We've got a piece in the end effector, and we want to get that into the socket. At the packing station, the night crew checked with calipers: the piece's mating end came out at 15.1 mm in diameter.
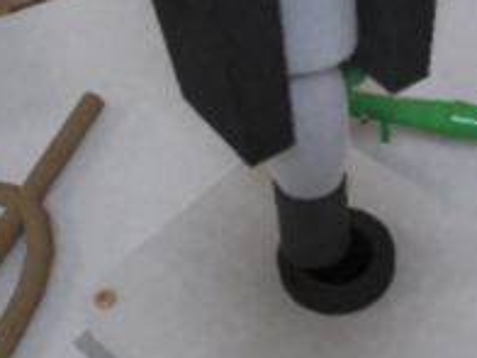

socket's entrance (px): [336, 253]
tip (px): [316, 245]
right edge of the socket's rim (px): [373, 248]
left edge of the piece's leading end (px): [283, 248]
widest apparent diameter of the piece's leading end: 65 px
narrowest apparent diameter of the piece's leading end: 44 px
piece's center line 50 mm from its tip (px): [296, 41]
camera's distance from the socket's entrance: 18.6 cm
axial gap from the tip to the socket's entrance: 0.75 cm
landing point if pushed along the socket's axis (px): [318, 263]
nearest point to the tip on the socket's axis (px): [334, 234]
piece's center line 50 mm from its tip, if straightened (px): [291, 77]
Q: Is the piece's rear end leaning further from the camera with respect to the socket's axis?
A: yes
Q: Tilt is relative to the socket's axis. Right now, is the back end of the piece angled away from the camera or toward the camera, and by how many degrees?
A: Away from the camera, 11 degrees
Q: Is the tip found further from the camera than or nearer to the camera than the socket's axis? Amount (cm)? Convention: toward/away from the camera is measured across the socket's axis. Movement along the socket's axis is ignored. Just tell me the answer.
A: nearer, 0.22 cm
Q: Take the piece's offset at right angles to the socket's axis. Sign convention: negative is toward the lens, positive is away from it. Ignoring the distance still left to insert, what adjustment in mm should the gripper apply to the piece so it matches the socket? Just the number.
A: 2.2
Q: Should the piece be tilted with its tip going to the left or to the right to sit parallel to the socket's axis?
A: right
